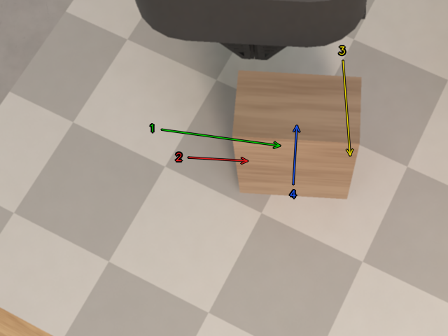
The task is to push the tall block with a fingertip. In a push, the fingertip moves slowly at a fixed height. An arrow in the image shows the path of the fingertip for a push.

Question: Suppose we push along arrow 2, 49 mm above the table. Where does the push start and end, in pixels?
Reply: From (188, 157) to (247, 161)

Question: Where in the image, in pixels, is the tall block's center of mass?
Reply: (296, 139)

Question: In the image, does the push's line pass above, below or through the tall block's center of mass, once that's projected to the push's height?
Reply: Below it

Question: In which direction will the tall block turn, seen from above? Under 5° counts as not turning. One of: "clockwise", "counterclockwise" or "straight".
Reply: counterclockwise
